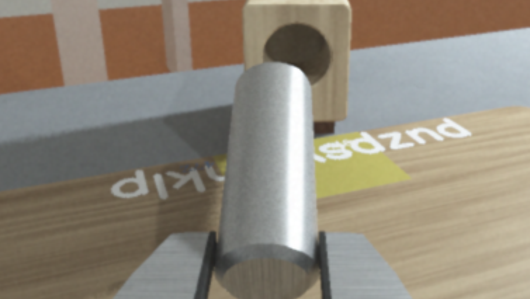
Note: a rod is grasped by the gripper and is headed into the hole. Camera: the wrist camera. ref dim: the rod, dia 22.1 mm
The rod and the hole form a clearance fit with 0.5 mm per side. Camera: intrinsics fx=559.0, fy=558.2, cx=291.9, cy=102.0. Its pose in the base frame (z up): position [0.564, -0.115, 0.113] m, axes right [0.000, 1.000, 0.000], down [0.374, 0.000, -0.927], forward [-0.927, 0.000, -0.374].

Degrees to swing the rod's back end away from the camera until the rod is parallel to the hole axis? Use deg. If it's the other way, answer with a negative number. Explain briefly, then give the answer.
Leading end at (273, 88)
50 mm back along its center line: (268, 231)
If it were straight, that would be at (265, 172)
The difference has a component of 65.6 px away from the camera
At about 3.97 px/mm, that's 65.6 / 3.97 = 16.5 mm
Its back end leans asin(16.5 / 50) = 19° that way, so its leading end points toward the camera
Answer: -19

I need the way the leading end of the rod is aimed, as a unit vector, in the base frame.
[-0.94, 0.00, 0.33]

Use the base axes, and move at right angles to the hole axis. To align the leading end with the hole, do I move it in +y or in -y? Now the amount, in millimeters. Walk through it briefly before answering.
Move right ≈ 7.0 mm, along [0.00, 1.00, -0.04]
Move away from the camera ≈ -0.6 mm, along [0.00, -0.04, -1.00]
y: 7.0 × 1.0 + -0.6 × -0.04 = 7.0 mm
Answer: +y, 7.0 mm

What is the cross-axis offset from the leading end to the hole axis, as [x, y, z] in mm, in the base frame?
[0.0, 7.0, 0.4]

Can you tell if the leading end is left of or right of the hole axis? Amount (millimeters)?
left, 7.0 mm

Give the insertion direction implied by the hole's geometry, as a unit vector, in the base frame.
[-1.00, 0.00, 0.00]

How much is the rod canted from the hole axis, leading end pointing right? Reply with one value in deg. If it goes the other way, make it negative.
-1

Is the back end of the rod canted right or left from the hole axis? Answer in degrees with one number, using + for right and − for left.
+1

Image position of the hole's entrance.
(296, 57)

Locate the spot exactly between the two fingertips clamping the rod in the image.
(267, 240)

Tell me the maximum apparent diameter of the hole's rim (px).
68 px

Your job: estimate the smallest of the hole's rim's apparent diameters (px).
65 px

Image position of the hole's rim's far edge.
(295, 89)

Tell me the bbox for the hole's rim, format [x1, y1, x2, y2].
[262, 24, 330, 89]

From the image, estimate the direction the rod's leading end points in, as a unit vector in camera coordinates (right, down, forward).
[0.00, -0.66, 0.75]

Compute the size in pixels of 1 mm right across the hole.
3.0

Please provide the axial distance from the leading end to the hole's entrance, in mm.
28.4 mm

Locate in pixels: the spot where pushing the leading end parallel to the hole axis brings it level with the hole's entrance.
(275, 58)

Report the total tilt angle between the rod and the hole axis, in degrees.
19°
